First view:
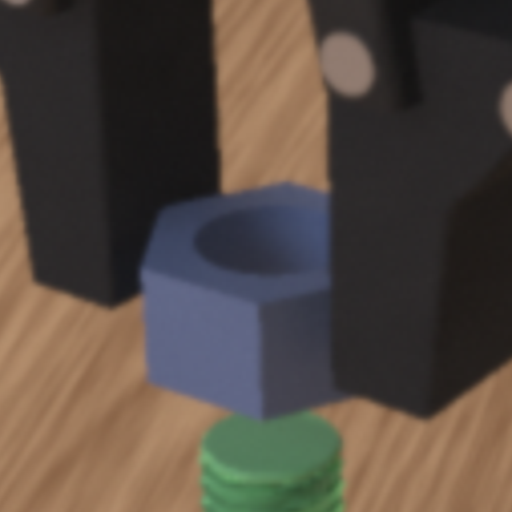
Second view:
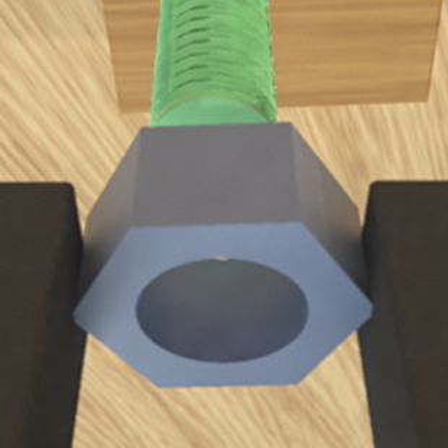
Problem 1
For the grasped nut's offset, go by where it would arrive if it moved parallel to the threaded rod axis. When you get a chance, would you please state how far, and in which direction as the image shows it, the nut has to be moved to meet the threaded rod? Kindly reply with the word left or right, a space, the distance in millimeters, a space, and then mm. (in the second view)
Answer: left 1 mm

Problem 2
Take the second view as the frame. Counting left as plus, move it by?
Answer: 1 mm
